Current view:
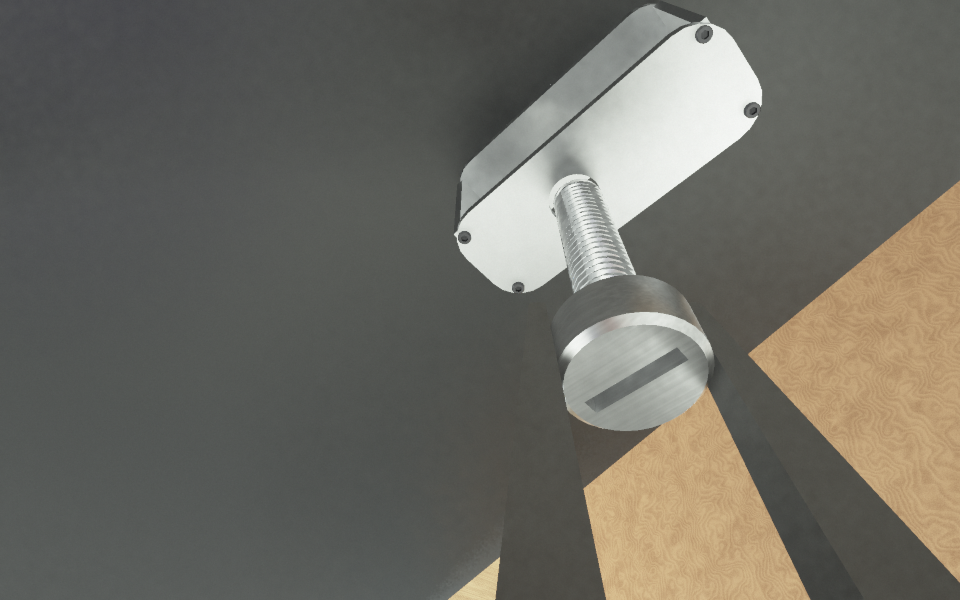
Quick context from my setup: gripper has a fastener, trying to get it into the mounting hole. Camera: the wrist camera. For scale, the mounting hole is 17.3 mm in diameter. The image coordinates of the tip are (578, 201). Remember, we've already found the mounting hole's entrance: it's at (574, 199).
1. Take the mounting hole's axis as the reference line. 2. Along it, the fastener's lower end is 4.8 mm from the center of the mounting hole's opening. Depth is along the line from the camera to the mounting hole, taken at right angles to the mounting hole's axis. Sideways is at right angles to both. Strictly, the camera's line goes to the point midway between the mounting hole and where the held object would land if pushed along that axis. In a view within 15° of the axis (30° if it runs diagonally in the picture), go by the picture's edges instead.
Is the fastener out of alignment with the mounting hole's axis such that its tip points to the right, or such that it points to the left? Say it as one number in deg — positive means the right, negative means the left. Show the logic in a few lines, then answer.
Tip at (578, 201)
50 mm back along its center line: (604, 286)
If it were straight, that would be at (610, 286)
The difference has a component of 5.4 px to the left
At about 4.24 px/mm, that's 5.4 / 4.24 = 1.3 mm
Its rear end leans asin(1.3 / 50) = 1° that way, so its tip points to the right
So: 1
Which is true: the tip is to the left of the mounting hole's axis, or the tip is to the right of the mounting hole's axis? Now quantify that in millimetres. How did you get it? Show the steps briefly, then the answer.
Tip at (578, 201), mounting hole at (574, 199)
Gap along the axis ≈ 4.8 mm
Pushed straight in, it lands at (575, 195)
Its miss has a component of 2.1 px to the right
Scale that way ≈ 3.15 px/mm
Offset = 2.1 / 3.15 = 0.7 mm
So: right, 0.7 mm
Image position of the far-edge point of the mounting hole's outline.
(583, 221)
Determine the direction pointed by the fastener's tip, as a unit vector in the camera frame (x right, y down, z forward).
[0.02, -0.56, 0.83]
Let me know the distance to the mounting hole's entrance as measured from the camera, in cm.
18.3 cm
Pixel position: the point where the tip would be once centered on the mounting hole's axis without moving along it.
(577, 205)
